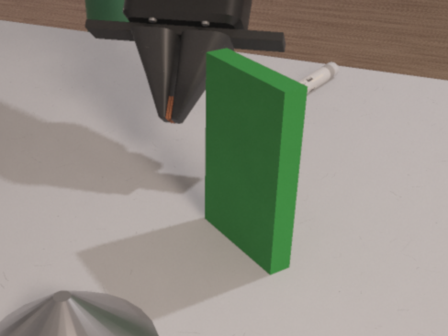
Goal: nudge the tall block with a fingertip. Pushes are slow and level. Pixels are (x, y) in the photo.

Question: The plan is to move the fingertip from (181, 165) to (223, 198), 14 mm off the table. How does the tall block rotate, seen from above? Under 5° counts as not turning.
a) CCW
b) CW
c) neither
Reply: c
